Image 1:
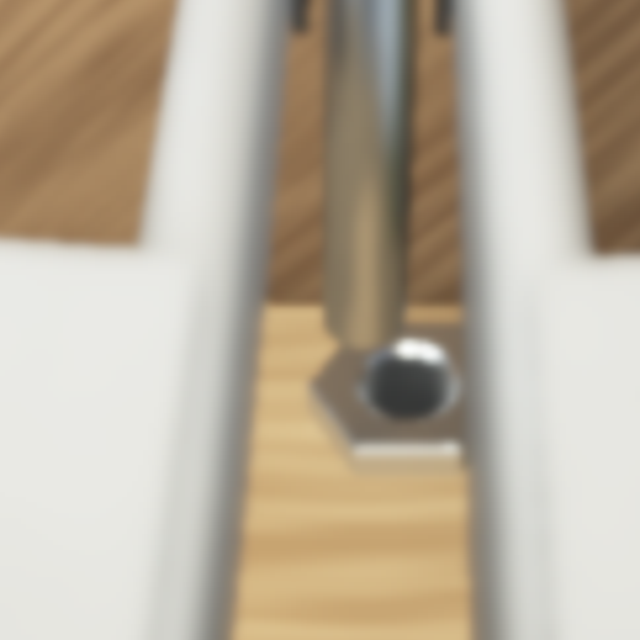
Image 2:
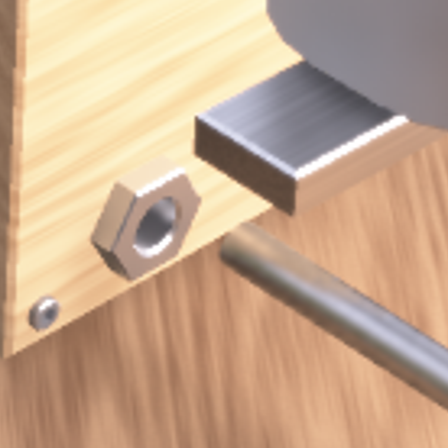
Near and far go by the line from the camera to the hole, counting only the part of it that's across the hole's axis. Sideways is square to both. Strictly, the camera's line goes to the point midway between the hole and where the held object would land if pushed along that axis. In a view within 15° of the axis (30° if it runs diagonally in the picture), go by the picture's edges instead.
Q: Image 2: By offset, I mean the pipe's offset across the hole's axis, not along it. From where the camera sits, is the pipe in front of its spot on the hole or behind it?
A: behind

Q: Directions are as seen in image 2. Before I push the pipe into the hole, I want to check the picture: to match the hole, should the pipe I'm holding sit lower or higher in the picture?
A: lower

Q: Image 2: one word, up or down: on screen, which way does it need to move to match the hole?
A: down

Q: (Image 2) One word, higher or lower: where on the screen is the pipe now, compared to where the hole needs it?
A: higher
